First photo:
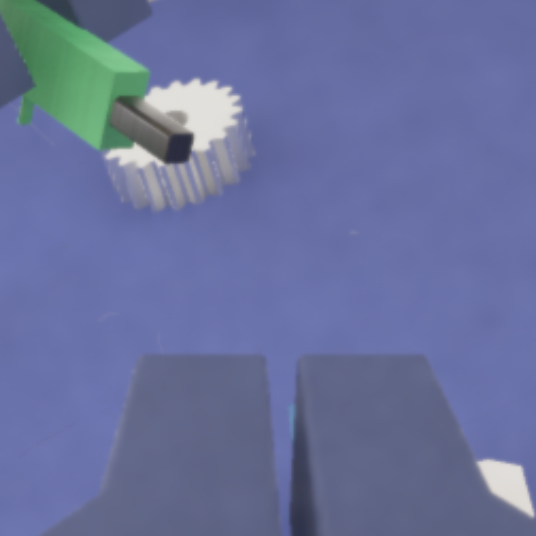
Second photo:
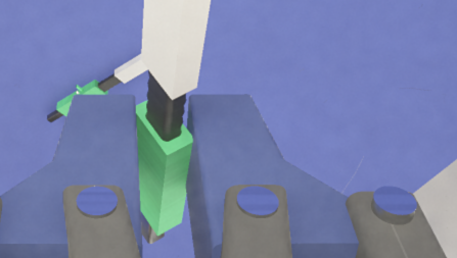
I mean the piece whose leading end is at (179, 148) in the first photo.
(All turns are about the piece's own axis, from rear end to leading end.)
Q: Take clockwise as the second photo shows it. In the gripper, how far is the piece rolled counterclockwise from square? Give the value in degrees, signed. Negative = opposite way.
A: 30

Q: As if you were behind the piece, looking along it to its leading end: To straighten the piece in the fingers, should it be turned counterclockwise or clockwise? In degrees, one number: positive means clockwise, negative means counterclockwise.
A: 30
